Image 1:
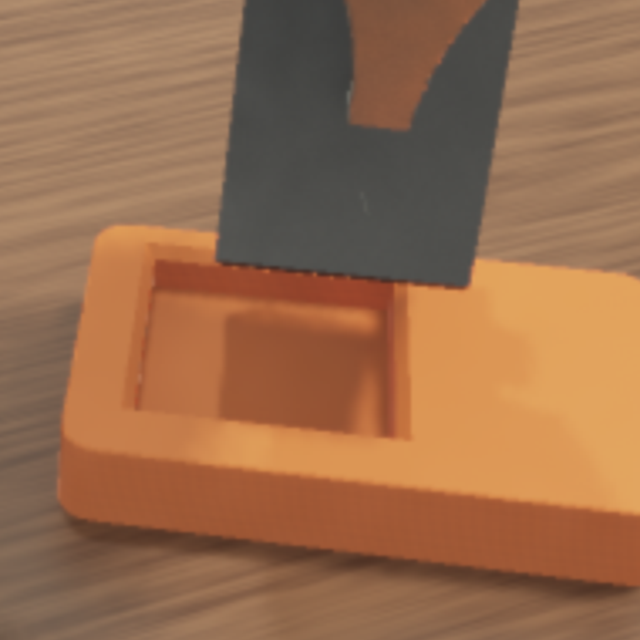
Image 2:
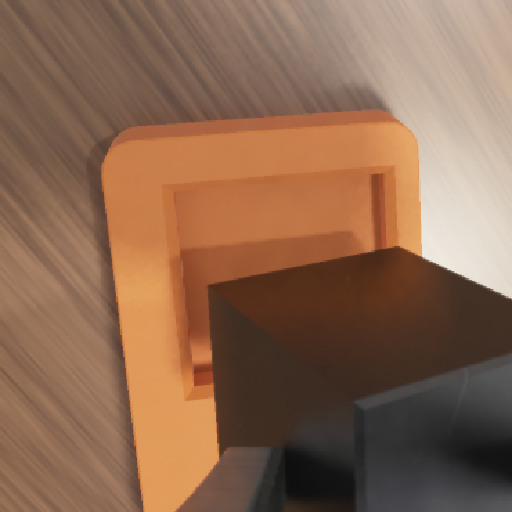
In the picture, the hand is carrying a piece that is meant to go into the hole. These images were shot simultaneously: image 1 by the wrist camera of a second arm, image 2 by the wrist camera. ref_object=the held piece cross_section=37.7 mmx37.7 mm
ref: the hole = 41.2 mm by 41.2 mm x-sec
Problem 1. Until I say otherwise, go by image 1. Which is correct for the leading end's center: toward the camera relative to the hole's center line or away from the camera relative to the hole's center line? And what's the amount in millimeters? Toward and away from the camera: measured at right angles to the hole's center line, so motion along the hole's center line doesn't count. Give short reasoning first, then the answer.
Image 1: leading end at (338, 245), hole at (270, 335)
Image 2: leading end at (310, 360), hole at (289, 283)
Let g be the gap along the axis, d the offset away from image 1's camera, and s the offset to the right in image 1
s ≈ 8.4 mm
In image 1 it looks 15.6 mm out along the axis: 0.79 g + 0.62 d - 0.01 s = 15.6
In image 2 it looks 0.0 mm across the axis (right is positive): 0.97 d - 0.25 s = 0.0
Solving: g = 18.2 mm, d = 2.2 mm
Final answer: Away, 2.2 mm
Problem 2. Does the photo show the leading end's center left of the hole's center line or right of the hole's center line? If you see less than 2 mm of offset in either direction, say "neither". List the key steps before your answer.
Leading end at (338, 245), hole at (270, 335)
Gap along the axis ≈ 18.2 mm
Pushed straight in, it lands at (322, 335)
Its miss has a component of 51.4 px right
Scale that way ≈ 6.15 px/mm
Offset = 51.4 / 6.15 = 8.4 mm
Final answer: Right
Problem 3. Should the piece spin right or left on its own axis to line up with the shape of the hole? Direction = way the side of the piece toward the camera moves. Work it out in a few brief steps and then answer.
Across its leading end, its midline runs from (225, 233) to (454, 257)
Matched to the hole, that would run from (225, 234) to (453, 256)
So it's rolled about 2° left
Final answer: Right
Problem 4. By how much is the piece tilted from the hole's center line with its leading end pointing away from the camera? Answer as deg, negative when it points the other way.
-20
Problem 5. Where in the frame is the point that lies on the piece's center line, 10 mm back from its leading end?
(347, 184)
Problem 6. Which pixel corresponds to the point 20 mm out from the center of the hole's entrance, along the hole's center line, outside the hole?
(285, 236)
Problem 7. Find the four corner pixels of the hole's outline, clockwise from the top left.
(156, 249), (395, 274), (398, 431), (134, 401)
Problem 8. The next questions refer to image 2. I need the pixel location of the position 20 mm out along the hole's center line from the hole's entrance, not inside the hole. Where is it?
(299, 322)
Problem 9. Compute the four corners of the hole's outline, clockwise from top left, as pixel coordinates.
(173, 194), (385, 175), (393, 363), (193, 391)
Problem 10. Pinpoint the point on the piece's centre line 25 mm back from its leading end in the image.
(380, 414)
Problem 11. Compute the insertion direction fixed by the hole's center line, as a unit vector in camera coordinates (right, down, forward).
[-0.24, -0.23, 0.94]
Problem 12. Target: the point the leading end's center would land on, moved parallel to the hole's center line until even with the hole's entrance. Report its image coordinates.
(299, 321)
